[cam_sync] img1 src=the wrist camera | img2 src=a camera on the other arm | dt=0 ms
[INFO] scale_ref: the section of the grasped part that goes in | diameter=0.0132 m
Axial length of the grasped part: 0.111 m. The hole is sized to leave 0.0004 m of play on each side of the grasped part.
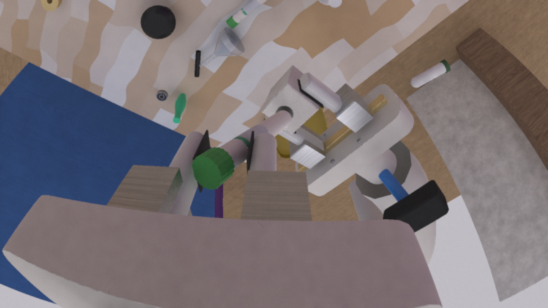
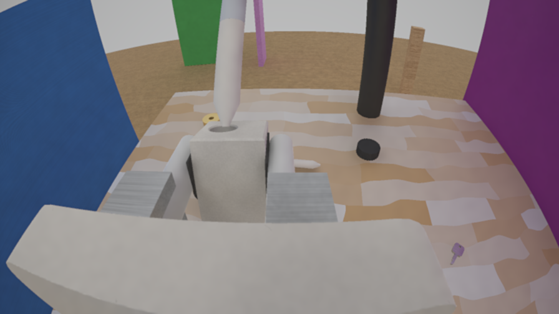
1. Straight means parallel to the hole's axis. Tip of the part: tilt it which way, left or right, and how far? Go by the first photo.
16° to the left

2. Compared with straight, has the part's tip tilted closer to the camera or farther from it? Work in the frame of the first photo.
Farther from the camera.

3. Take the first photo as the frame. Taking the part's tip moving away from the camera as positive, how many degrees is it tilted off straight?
11°

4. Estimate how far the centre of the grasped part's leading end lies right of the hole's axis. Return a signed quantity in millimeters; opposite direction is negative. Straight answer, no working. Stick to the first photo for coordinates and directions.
+3.5

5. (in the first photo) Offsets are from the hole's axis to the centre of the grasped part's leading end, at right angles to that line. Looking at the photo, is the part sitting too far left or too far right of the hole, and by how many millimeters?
Too far right, 3.5 mm

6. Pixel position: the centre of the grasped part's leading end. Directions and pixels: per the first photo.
(288, 115)

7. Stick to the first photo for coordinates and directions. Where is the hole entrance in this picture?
(284, 113)

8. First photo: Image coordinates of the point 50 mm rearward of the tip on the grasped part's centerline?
(262, 132)

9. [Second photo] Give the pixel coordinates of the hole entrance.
(223, 128)

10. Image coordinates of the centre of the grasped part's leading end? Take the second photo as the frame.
(225, 126)

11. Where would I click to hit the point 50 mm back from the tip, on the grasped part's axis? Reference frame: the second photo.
(231, 32)

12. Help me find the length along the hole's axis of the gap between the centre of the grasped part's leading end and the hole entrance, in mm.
1.4 mm

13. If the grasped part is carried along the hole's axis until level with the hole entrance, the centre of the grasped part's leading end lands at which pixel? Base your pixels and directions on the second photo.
(225, 129)

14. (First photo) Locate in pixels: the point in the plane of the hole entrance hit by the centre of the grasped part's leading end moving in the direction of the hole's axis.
(288, 114)
